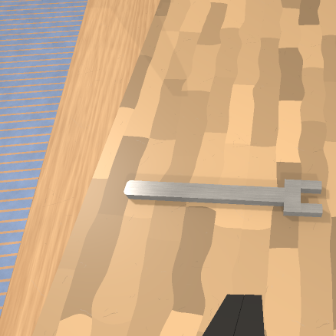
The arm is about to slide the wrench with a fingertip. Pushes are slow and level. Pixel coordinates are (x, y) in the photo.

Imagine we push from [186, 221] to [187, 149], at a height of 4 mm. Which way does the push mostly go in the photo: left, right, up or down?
up

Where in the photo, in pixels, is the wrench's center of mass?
[232, 194]

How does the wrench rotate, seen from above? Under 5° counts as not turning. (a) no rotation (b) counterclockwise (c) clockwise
c
